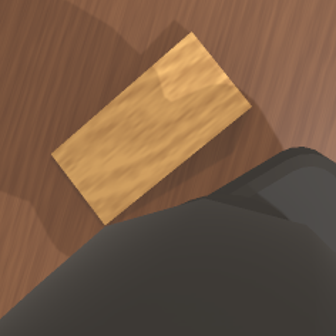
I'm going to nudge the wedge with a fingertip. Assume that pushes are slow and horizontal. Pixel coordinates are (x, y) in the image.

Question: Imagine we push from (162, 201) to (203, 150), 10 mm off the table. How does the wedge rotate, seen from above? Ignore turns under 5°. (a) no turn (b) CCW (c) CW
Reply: a
